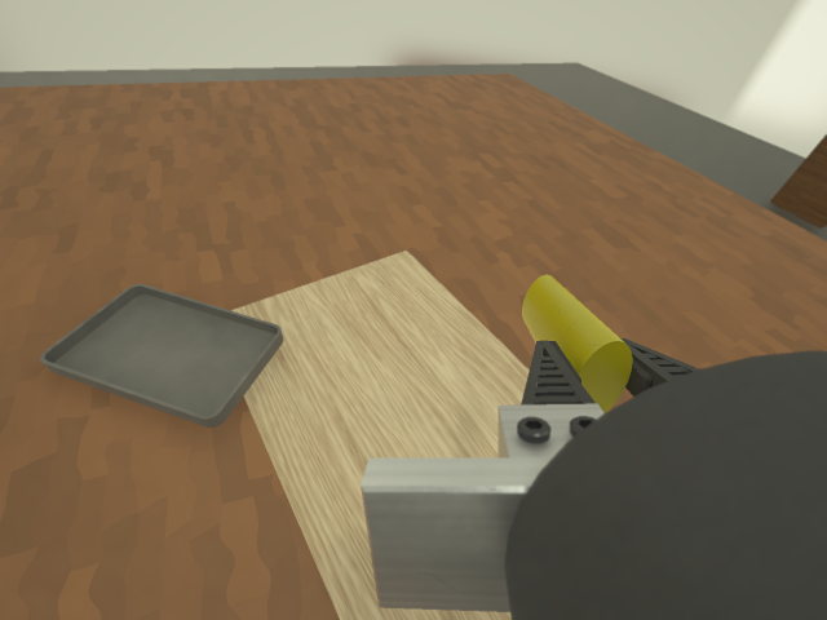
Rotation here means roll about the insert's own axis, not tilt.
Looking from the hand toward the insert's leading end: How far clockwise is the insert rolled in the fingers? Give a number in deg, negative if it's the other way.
19
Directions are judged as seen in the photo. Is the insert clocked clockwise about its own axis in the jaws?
Yes
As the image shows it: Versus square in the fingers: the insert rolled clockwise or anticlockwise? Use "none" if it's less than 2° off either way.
Clockwise
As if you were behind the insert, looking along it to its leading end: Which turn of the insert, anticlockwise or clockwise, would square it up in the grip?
Anticlockwise
